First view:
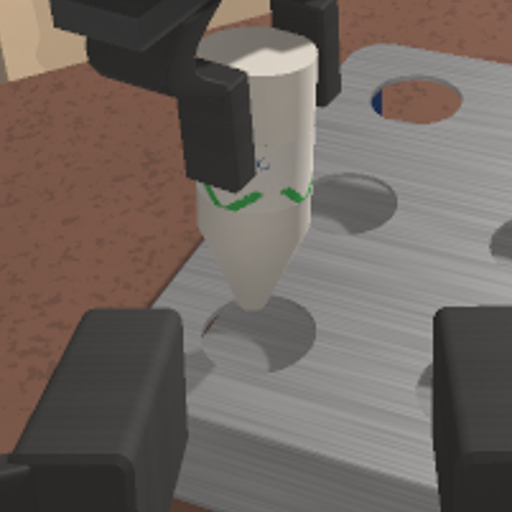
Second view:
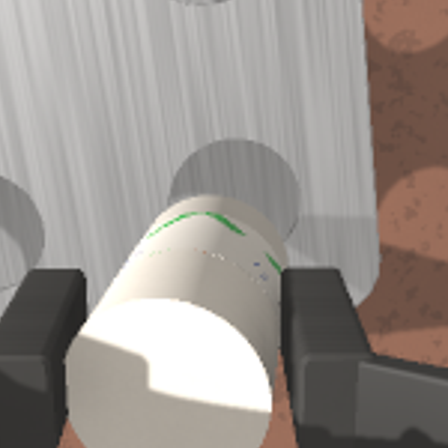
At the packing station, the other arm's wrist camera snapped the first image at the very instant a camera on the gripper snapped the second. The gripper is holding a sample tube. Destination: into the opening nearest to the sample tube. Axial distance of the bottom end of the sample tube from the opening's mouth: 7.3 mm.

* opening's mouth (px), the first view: [258, 333]
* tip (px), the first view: [251, 303]
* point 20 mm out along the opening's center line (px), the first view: [251, 262]
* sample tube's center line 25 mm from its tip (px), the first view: [254, 203]
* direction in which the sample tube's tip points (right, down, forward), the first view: [-0.05, 0.87, 0.48]
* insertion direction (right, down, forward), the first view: [0.04, 0.81, 0.58]
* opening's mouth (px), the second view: [234, 202]
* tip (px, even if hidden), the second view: [230, 224]
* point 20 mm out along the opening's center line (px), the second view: [238, 240]
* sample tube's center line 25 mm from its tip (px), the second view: [210, 276]
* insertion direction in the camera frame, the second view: [0.01, -0.28, 0.96]
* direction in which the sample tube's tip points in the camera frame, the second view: [0.16, -0.27, 0.95]
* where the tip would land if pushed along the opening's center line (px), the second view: [229, 211]
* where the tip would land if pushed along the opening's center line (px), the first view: [254, 327]

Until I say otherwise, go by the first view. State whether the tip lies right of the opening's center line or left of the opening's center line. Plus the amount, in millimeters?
0.8 mm left

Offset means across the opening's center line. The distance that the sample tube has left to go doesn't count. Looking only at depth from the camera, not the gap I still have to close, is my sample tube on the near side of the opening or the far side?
It's on the far side.

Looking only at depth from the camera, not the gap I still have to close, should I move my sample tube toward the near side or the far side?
Toward the near side.

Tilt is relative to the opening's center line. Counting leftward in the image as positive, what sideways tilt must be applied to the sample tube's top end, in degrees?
5.6°

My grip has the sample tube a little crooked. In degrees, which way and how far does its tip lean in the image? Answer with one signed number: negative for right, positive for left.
5.6°

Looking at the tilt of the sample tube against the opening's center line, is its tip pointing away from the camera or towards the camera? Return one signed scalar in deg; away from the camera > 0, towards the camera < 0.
-6.2
